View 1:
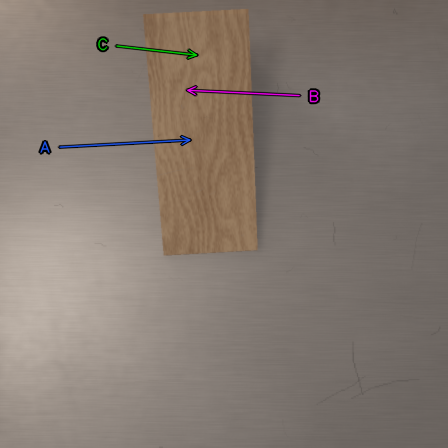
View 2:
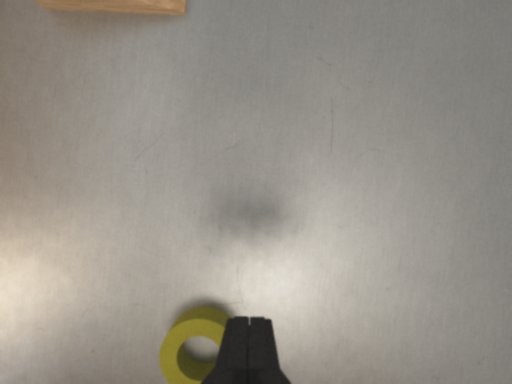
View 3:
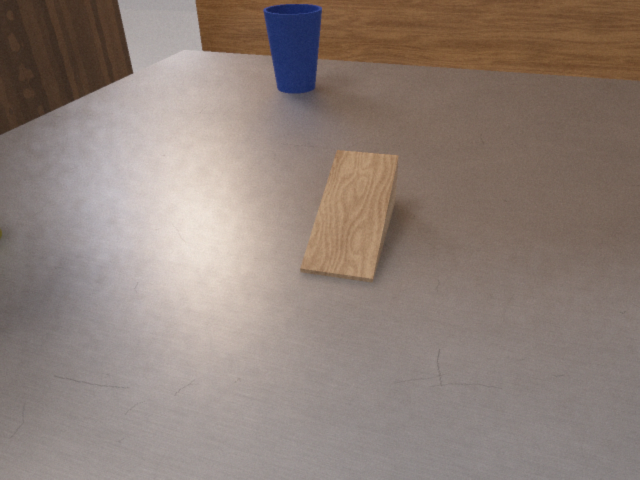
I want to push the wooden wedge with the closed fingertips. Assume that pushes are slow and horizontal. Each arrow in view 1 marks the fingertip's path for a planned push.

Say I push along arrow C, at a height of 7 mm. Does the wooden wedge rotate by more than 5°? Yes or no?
Yes
